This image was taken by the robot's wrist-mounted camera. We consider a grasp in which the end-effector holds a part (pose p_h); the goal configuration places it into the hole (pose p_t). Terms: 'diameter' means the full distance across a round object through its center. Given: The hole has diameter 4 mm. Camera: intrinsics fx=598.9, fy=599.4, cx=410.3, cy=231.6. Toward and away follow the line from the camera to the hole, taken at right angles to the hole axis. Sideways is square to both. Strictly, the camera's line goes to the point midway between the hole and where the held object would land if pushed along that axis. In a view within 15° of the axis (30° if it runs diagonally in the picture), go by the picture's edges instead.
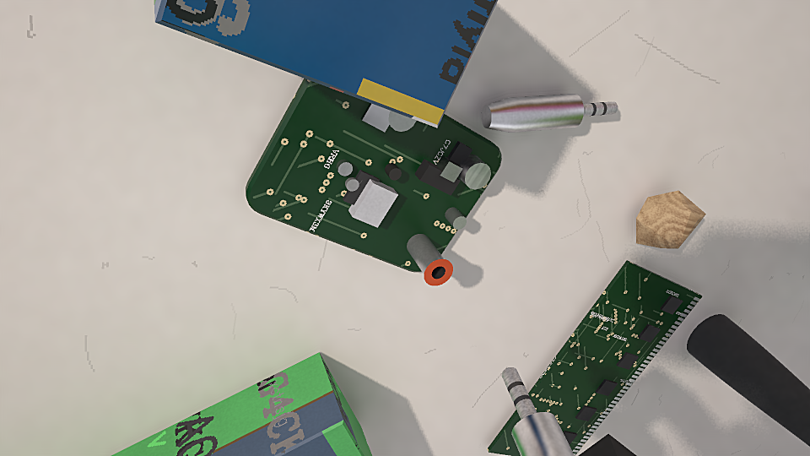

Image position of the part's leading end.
(508,370)

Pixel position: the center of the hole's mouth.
(438,272)

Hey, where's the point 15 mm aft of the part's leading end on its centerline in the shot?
(535,431)

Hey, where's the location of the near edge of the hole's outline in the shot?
(435,268)

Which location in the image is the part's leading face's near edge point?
(506,368)

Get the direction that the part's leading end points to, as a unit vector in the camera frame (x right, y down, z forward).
[-0.24, -0.61, 0.76]

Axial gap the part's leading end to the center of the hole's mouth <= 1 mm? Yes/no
No

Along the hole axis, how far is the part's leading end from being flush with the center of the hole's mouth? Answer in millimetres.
38.2 mm

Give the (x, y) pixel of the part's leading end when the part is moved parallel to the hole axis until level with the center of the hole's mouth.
(438,274)

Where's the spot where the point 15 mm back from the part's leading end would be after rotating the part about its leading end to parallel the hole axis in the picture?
(545,422)

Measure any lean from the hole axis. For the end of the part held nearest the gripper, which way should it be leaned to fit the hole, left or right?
right

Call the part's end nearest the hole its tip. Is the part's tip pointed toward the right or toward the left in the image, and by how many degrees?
Toward the right, 10°

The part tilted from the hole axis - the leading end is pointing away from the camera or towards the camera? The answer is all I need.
Towards

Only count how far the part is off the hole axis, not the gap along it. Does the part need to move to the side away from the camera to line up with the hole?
No

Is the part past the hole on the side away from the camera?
Yes
